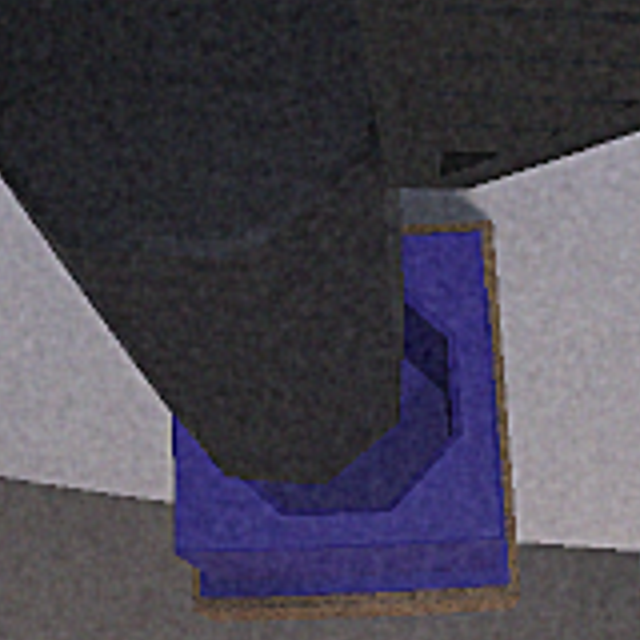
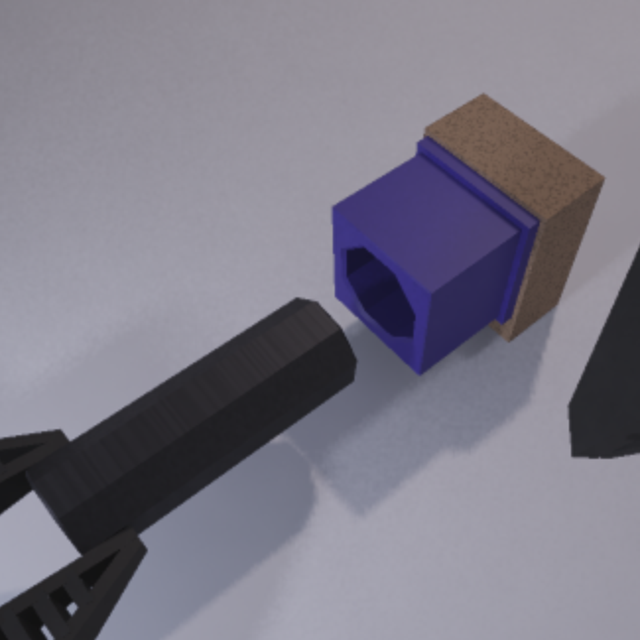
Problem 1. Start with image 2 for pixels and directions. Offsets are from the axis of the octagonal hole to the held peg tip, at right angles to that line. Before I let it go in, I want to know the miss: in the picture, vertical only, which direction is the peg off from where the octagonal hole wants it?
Down

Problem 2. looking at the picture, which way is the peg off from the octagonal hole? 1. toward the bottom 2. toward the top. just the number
1

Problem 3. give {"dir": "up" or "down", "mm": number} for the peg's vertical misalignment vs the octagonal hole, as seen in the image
{"dir": "down", "mm": 2}

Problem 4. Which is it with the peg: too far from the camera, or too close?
Too close to the camera, 4 mm.
